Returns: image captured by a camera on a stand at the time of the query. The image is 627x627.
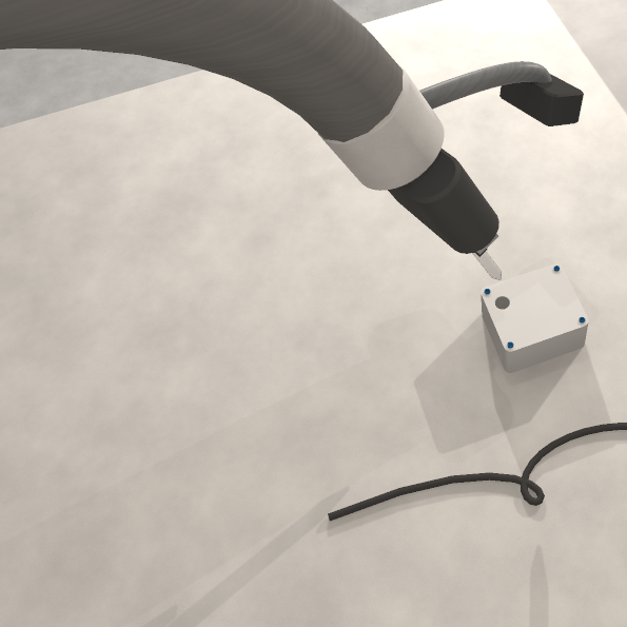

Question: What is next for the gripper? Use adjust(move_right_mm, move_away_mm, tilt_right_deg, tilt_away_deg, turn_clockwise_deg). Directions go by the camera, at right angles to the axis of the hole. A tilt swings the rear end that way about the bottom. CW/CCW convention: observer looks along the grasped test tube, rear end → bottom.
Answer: adjust(1.4, 0.6, 24, -3, 0)
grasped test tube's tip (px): [500, 279]
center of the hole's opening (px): [502, 302]
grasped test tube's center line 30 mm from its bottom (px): [484, 258]
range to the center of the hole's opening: 68.9 cm
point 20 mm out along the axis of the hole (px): [502, 290]
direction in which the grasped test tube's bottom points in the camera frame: [0.39, 0.54, 0.74]
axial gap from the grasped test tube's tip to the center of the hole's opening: 39 mm
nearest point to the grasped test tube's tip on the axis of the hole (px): [502, 278]
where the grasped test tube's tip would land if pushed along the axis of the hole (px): [500, 303]
